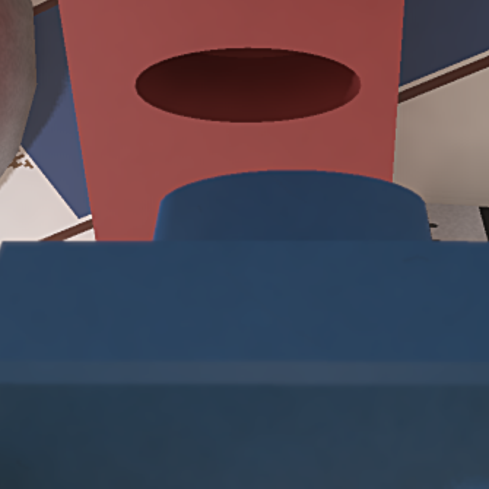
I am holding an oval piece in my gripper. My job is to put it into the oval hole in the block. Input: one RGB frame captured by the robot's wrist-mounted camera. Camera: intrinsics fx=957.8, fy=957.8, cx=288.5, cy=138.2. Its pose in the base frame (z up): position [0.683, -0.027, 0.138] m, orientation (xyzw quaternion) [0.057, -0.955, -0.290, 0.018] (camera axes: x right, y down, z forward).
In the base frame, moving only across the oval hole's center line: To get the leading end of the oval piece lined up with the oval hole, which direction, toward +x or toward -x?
+x
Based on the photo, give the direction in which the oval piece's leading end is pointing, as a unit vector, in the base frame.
[-0.01, 0.00, -1.00]
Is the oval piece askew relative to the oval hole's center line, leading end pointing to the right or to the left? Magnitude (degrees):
1° right
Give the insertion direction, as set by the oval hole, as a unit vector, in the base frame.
[0.00, 0.00, -1.00]
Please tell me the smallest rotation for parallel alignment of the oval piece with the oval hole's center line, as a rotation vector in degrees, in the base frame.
[0, -1, 0]
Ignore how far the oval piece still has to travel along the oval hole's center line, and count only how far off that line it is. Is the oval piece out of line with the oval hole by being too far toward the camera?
Yes
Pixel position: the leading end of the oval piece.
(292, 208)
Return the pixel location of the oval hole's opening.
(248, 86)
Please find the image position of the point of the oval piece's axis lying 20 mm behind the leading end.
(290, 336)
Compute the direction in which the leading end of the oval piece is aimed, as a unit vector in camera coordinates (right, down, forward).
[0.01, -0.56, 0.83]
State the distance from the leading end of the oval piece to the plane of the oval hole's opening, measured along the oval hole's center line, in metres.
0.0299
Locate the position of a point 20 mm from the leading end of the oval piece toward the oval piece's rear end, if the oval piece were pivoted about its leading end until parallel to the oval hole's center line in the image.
(293, 336)
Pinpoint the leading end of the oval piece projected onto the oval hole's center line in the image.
(239, 219)
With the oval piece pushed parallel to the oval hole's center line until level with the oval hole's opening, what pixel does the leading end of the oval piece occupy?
(291, 76)
